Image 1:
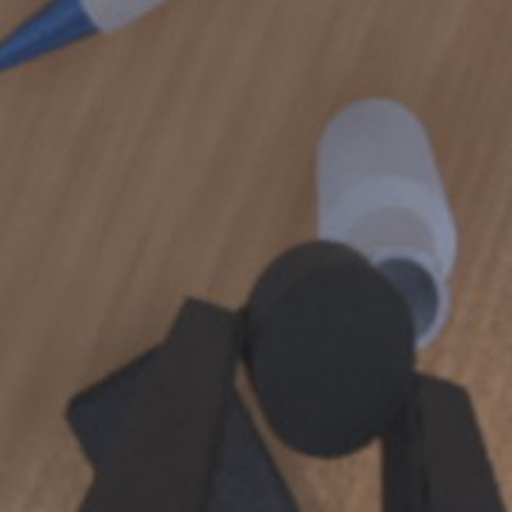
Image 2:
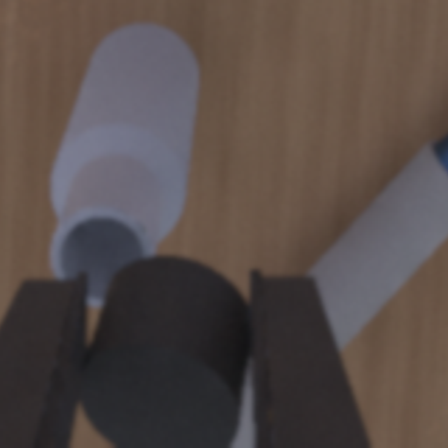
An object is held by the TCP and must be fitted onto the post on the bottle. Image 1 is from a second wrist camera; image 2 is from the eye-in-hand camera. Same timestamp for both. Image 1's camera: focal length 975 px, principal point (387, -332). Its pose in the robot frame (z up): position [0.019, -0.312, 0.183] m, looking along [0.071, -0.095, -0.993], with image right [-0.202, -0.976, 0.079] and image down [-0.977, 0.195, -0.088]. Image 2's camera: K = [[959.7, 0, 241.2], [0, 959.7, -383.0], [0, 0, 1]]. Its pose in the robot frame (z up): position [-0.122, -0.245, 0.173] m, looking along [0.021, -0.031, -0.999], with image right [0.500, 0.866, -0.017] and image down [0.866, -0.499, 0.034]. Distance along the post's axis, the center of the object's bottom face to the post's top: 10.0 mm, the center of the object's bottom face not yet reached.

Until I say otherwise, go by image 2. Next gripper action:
Swing the object's rear end 5° right and 16° toward the camera, pivoting on its leading end. Shift the object 10.9 mm left and 2.4 mm away from the camera. Then slide it straight on.
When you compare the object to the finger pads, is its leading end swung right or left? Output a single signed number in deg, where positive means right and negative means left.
10
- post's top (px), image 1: (396, 302)
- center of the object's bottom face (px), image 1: (315, 325)
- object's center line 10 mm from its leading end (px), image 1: (335, 355)
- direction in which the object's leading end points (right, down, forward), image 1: [-0.29, 0.28, 0.92]
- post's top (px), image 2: (102, 258)
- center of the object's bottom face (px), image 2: (179, 312)
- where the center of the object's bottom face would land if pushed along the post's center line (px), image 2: (185, 255)
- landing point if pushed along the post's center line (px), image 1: (315, 281)
